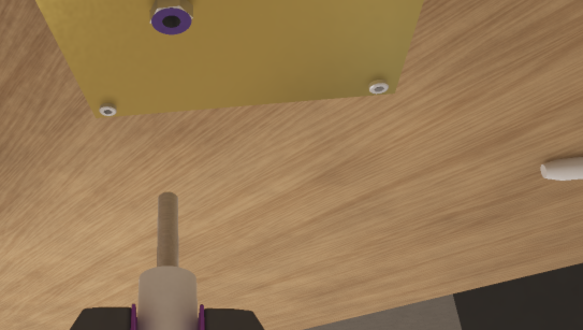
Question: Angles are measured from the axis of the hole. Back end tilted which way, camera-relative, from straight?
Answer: Toward the camera.
